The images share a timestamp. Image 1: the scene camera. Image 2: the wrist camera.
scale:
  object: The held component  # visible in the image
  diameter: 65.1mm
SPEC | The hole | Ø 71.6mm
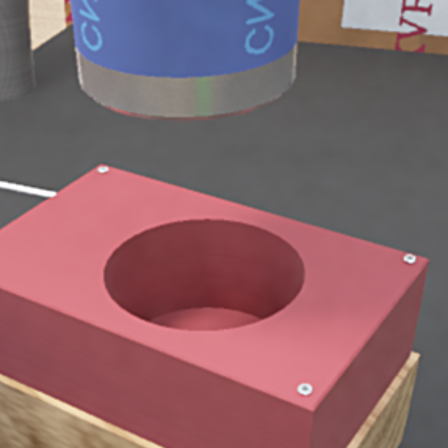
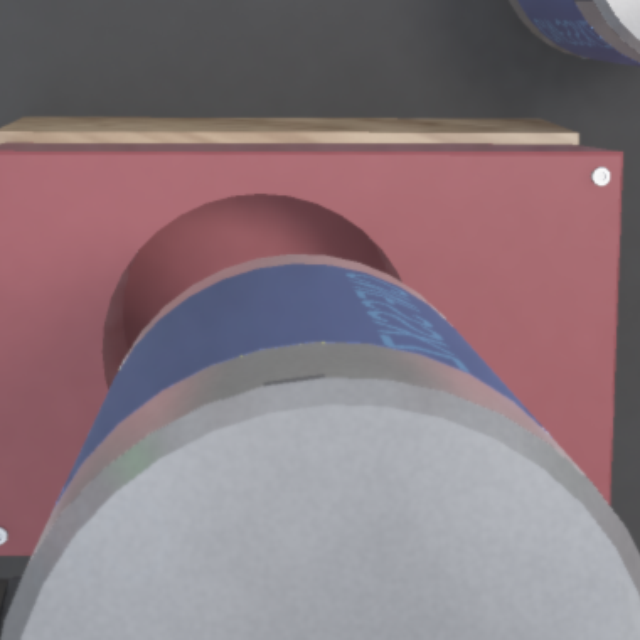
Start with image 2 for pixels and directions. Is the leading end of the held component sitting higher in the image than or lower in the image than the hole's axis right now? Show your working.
Leading end at (298, 442), hole at (261, 350)
Gap along the axis ≈ 66.9 mm
Pushed straight in, it lands at (285, 353)
Its miss has a component of 3.2 px down in the image
Scale that way ≈ 4.3 px/mm
Offset = 3.2 / 4.3 = 0.7 mm
So: lower

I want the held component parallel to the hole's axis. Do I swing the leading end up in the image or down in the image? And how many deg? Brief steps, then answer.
Leading end at (298, 442)
50 mm back along its center line: (316, 565)
If it were straight, that would be at (316, 565)
The difference has a component of 0.0 px up in the image
At about 7.65 px/mm, that's 0.0 / 7.65 = 0.0 mm
Its tail end leans asin(0.0 / 50) = 0° that way
So: 0°

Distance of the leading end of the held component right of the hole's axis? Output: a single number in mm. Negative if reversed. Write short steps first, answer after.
Leading end at (298, 442), hole at (261, 350)
Gap along the axis ≈ 66.9 mm
Pushed straight in, it lands at (285, 353)
Its miss has a component of 23.9 px right
Scale that way ≈ 4.4 px/mm
Offset = 23.9 / 4.4 = 5.4 mm
So: 5.4
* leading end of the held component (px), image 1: (187, 79)
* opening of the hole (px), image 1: (204, 269)
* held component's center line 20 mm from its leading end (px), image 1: (185, 10)
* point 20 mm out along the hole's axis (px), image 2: (262, 371)
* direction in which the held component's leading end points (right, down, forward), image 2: [-0.07, -0.12, 0.99]
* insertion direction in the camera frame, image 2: [-0.07, -0.12, 0.99]
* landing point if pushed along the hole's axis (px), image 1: (192, 264)
